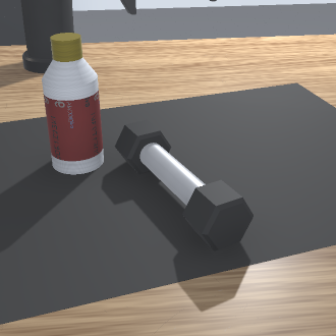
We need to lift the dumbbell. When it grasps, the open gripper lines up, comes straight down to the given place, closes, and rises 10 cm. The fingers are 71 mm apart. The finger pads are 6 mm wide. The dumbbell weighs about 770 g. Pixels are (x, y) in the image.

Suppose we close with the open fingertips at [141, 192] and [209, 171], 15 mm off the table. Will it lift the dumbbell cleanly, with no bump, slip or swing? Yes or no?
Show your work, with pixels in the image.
Way in: clear.
The fingers overlap it by 18 mm from their tips.
Width at the pads: 23 mm
Once gripped, the pads press on it head-on.
Weight: about 770 g
Center of mass: [176, 176], 1 mm horizontally from the middle of where it's gripped
The pads can hold that.
Answer: Yes
